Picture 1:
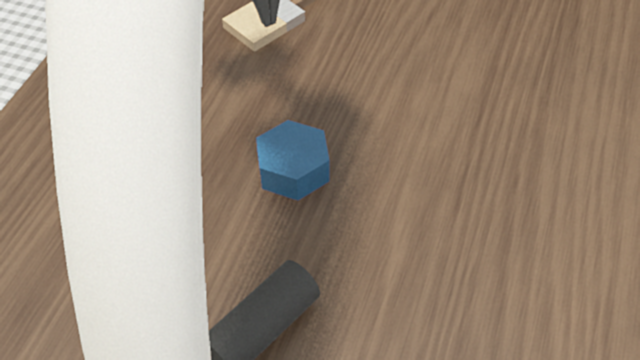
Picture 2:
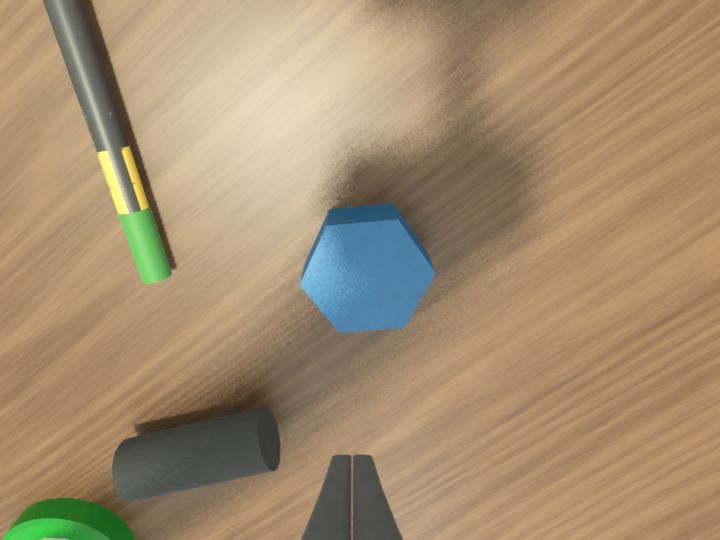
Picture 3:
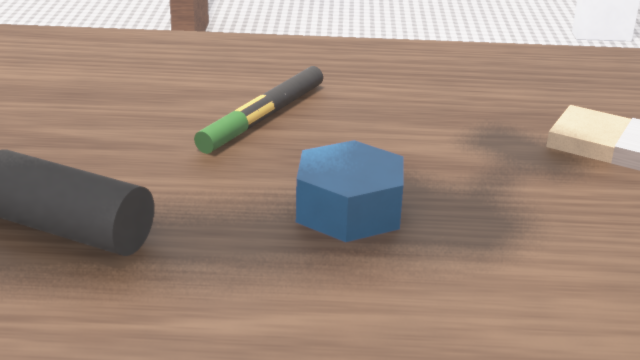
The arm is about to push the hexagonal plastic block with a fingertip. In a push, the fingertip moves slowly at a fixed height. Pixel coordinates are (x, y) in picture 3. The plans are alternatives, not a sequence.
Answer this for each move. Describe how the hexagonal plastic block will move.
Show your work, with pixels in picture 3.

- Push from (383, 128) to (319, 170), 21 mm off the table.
Center of mass: (350, 189)
Looking along the push, its line passes 22 mm right of the center of mass.
Pushing on the right turns it counterclockwise.
Answer: It slides, and turns counterclockwise by about 35° (seen from above).

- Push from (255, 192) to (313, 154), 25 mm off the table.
Center of mass: (350, 189)
Looking along the push, its line passes 32 mm left of the center of mass.
Pushing on the left turns it clockwise.
Answer: It slides, and turns clockwise by about 20° (seen from above).
